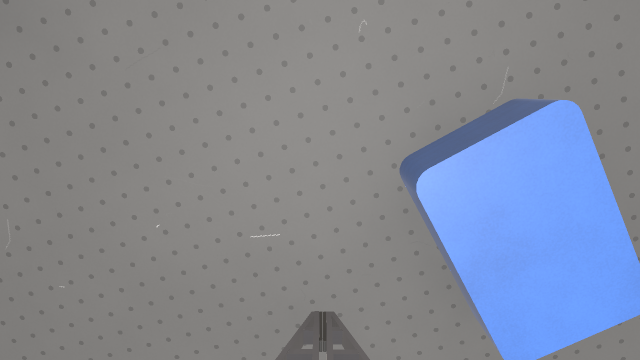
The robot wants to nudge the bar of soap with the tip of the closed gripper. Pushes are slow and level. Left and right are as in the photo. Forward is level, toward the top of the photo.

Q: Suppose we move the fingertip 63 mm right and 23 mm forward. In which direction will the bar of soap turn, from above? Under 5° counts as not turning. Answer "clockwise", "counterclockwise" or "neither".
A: counterclockwise

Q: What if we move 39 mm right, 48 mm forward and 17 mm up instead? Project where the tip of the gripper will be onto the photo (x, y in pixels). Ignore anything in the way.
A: [456, 209]
